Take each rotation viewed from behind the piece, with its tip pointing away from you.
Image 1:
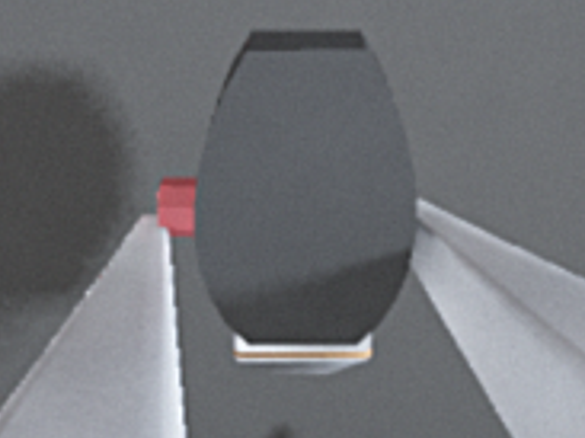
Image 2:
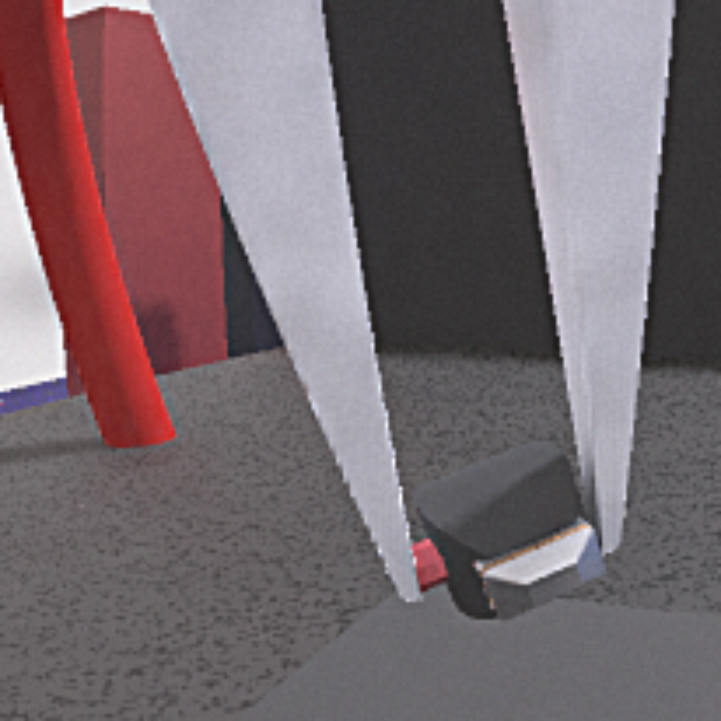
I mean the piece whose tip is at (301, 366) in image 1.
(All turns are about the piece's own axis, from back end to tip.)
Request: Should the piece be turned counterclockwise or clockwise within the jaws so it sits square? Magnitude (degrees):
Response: 10 deg counterclockwise
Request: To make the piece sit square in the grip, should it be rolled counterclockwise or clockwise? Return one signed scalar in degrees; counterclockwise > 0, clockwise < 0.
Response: 10
